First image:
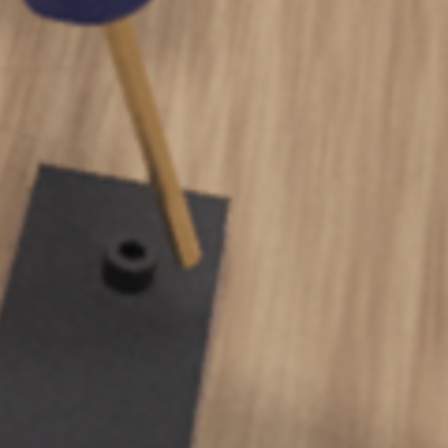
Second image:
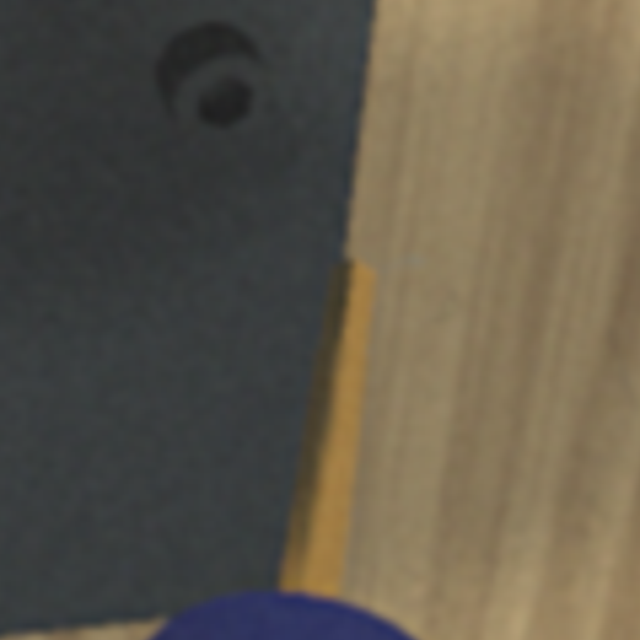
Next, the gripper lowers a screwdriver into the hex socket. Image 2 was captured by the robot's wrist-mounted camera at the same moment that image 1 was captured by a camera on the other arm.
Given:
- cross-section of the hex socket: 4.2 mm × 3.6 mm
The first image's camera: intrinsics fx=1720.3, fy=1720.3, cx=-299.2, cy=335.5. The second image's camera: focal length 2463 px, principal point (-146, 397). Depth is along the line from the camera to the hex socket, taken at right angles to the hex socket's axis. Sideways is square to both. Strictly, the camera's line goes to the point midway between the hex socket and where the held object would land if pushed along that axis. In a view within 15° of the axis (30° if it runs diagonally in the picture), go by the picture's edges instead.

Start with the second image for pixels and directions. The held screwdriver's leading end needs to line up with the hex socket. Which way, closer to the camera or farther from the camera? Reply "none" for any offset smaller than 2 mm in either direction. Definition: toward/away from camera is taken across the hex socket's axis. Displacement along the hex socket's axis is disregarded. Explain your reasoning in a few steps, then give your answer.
The second image: leading end at (352, 278), hex socket at (225, 103)
The first image: leading end at (187, 259), hex socket at (132, 250)
Let g be the gap along the axis, d the offset away from the second image's camera, and s the offset to the right in the second image
s ≈ 1.5 mm
In the second image it looks 14.2 mm out along the axis: 0.54 g + 0.84 d - 0.01 s = 14.2
In the first image it looks 0.3 mm out along the axis: 0.7 g - 0.62 d + 0.37 s = 0.3
Solving: g = 9.3 mm, d = 10.9 mm
=> Closer
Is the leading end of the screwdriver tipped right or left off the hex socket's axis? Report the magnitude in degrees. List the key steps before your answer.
Leading end at (352, 278)
30 mm back along its center line: (314, 554)
If it were straight, that would be at (518, 562)
The difference has a component of 172.3 px left
At about 18.03 px/mm, that's 172.3 / 18.03 = 9.6 mm
Its rear end leans asin(9.6 / 30) = 19° that way, so its leading end points right
=> Right, 19 degrees
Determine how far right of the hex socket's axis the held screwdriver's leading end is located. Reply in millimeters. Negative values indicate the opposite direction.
+1.5
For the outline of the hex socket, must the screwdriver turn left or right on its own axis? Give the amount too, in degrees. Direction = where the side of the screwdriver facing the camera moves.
Hard to tell from this view: probably between 17 degrees left and 13 degrees right. A closer look or another angle would help.
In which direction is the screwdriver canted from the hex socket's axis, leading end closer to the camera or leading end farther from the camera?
Farther
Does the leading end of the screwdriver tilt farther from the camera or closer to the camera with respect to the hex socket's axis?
Farther
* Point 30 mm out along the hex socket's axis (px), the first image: (170, 80)
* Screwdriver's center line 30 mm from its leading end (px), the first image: (131, 74)
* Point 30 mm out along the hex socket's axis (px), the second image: (367, 353)
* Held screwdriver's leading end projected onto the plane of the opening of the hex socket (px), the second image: (310, 206)
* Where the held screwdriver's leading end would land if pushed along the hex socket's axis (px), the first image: (174, 308)
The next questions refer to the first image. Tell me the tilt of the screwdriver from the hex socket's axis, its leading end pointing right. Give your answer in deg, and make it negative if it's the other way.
+22
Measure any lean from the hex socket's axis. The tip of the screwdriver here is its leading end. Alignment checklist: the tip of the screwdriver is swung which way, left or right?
right
